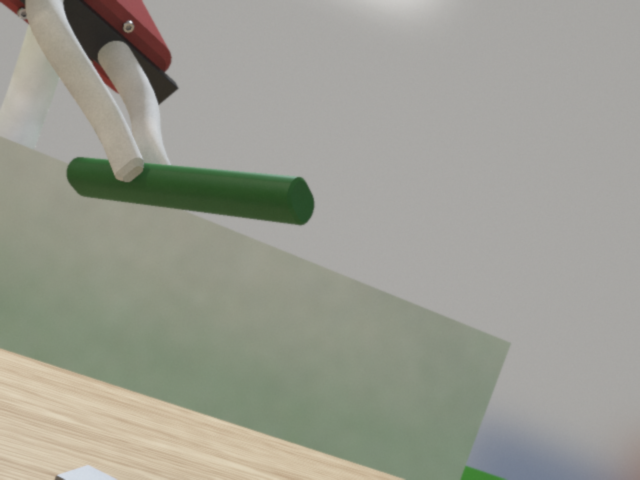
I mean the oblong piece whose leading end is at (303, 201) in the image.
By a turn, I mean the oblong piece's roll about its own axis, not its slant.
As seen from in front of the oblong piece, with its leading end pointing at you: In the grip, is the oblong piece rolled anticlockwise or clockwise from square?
Clockwise
